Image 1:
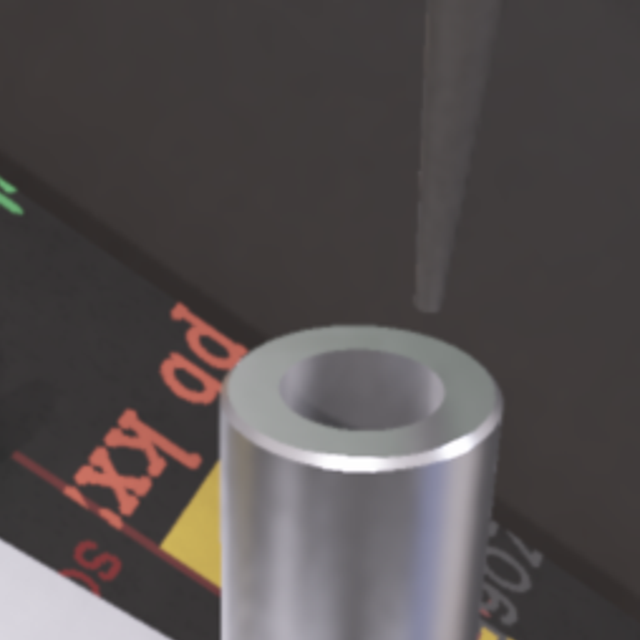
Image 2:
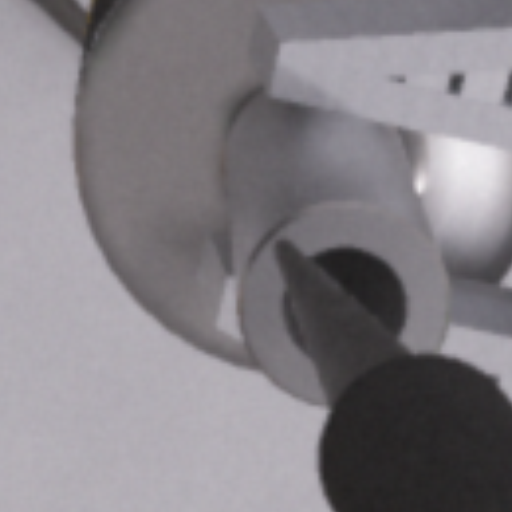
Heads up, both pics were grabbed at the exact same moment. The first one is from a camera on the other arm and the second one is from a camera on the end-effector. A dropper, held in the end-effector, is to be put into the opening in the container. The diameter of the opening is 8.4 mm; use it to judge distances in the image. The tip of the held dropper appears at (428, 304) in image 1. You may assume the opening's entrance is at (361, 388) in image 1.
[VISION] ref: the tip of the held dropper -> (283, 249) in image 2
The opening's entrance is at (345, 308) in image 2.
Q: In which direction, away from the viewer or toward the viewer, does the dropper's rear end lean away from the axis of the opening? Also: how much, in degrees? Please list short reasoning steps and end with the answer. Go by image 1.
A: If it were straight, the dropper would be seen about 64° from end-on
It's seen about 57° from end-on
Its rear end leans 64 - 57 = 7° toward the viewer, so its tip points away from the viewer
Answer: 7° toward
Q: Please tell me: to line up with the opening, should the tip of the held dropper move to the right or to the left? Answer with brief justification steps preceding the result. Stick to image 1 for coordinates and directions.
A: Tip at (428, 304), opening at (361, 388)
Gap along the axis ≈ 2.1 mm
Pushed straight in, it lands at (425, 342)
Its miss has a component of 61.2 px to the right
Scale that way ≈ 19.3 px/mm
Offset = 61.2 / 19.3 = 3.2 mm
Answer: left
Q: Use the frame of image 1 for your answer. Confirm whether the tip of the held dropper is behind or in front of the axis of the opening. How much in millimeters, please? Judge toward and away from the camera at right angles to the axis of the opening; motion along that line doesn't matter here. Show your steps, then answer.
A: Image 1: tip at (428, 304), opening at (361, 388)
Image 2: tip at (283, 249), opening at (345, 308)
Let g be the gap along the axis, d the offset away from image 1's camera, and s the offset to the right in image 1
s ≈ 3.2 mm
In image 1 it looks 4.3 mm out along the axis: 0.88 g + 0.48 d - 0.01 s = 4.3
In image 2 it looks -3.2 mm across the axis (right is positive): -0.88 d + 0.47 s = -3.2
Solving: g = 2.0 mm, d = 5.3 mm
Answer: 5.3 mm behind
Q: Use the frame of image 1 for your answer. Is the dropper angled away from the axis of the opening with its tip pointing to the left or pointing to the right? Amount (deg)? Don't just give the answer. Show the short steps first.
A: Tip at (428, 304)
10 mm back along its center line: (451, 120)
If it were straight, that would be at (443, 108)
The difference has a component of 8.3 px to the right
At about 20.87 px/mm, that's 8.3 / 20.87 = 0.4 mm
Its rear end leans asin(0.4 / 10) = 2° that way, so its tip points to the left
Answer: 2° left
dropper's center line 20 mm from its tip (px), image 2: (338, 331)
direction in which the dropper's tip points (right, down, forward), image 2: [-0.25, -0.39, 0.89]
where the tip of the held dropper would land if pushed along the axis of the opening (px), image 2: (282, 241)
